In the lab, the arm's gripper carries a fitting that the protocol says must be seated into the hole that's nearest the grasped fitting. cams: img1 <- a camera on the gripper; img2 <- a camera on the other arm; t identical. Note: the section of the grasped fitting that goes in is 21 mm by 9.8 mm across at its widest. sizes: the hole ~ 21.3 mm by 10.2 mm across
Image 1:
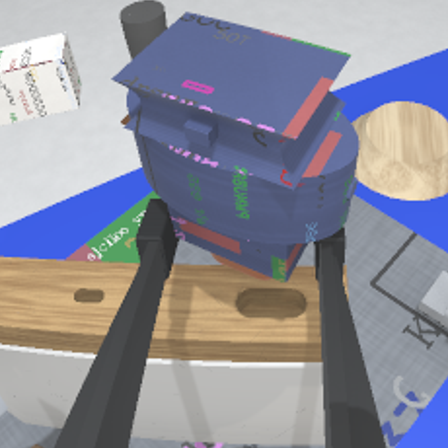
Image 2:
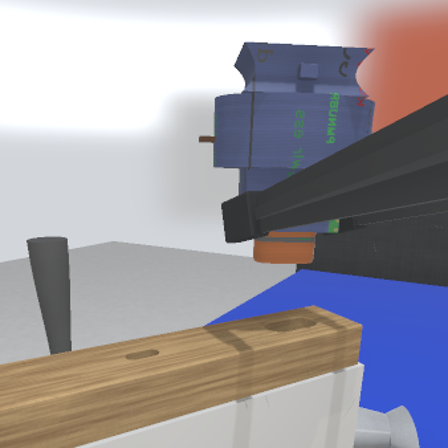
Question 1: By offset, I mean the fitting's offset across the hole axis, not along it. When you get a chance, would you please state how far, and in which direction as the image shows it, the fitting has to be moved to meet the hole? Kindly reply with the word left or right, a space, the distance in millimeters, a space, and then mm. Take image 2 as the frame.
right 4.3 mm

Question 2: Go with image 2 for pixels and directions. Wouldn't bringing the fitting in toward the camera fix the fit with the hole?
No

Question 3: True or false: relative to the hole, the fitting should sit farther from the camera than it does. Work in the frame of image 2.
True
